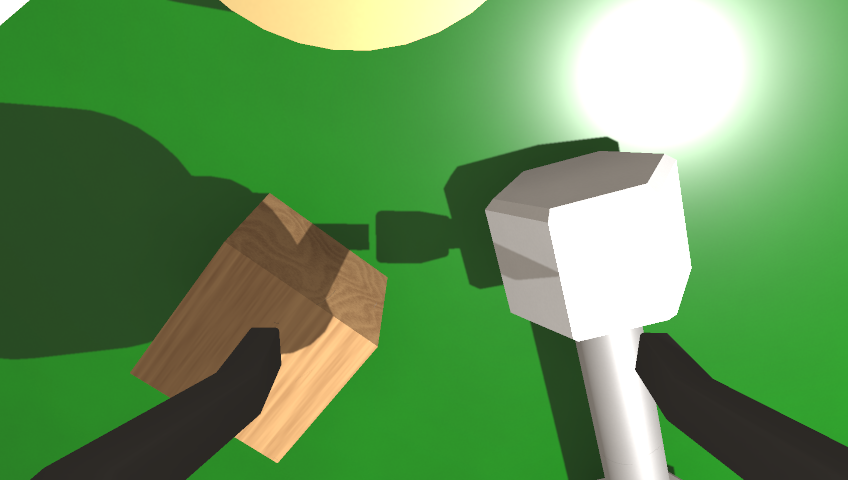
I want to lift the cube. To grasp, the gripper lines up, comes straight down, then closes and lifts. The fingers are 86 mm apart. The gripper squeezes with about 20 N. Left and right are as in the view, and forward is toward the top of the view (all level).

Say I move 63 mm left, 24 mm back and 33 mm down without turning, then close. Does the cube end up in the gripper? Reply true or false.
false

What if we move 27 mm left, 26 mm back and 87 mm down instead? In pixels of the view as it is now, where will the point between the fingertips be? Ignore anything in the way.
[376, 298]

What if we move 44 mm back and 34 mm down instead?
[450, 419]
